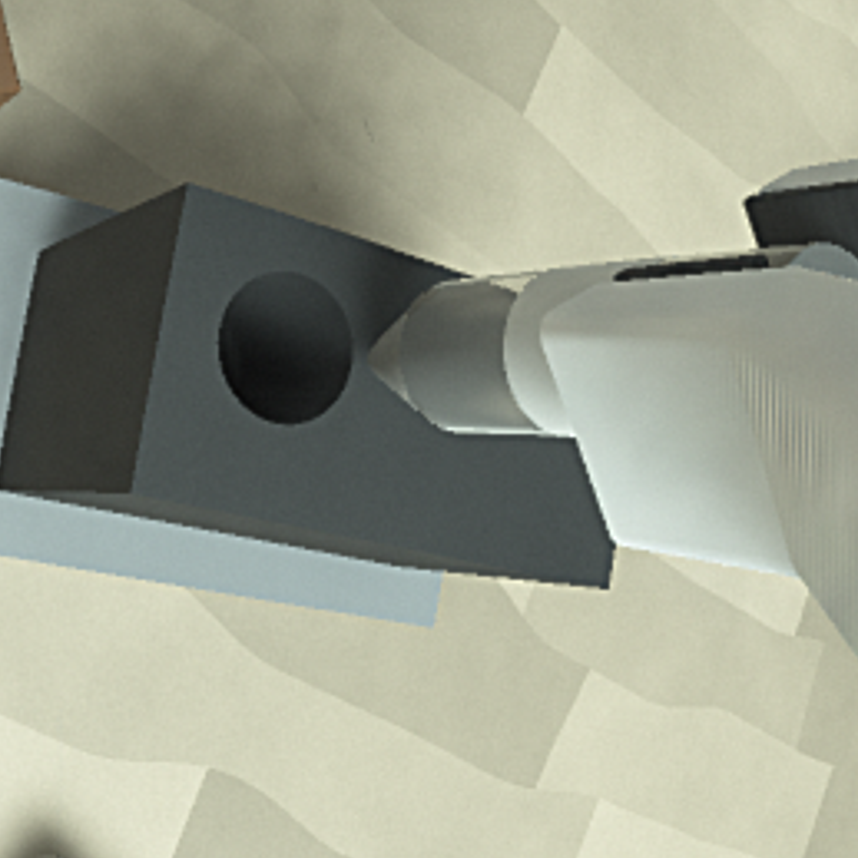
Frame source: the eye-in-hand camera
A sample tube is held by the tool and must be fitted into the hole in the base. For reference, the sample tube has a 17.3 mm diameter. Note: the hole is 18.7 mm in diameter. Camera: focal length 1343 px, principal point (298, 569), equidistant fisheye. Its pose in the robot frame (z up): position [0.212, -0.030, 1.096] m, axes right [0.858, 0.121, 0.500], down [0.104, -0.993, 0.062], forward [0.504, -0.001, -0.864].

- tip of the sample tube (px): (382, 359)
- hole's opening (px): (287, 347)
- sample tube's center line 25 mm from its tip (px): (515, 353)
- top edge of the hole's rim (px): (276, 271)
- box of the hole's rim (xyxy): [218, 271, 353, 424]
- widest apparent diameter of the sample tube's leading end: 35 px
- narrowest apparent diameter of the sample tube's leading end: 29 px
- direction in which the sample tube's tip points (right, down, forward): [-0.52, -0.10, 0.85]
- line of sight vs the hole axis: 30.0°
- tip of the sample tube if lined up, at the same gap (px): (299, 345)
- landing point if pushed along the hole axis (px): (369, 361)
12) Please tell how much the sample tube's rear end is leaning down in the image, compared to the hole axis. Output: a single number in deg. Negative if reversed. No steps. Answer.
2.5
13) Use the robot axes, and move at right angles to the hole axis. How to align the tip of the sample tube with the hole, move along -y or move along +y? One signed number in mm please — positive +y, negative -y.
-0.5
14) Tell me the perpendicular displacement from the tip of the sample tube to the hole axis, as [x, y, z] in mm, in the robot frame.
[-11.8, -0.5, 0.0]
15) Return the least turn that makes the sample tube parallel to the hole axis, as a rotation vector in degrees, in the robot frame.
[-2, -2, 0]
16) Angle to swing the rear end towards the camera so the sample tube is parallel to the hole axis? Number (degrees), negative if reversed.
0.9
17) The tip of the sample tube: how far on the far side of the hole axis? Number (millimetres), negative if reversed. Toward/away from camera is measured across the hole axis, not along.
11.4
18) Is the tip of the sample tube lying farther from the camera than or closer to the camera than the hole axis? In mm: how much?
farther, 11.4 mm
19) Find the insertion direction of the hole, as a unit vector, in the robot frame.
[0.00, 0.00, -1.00]
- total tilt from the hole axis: 2.6°
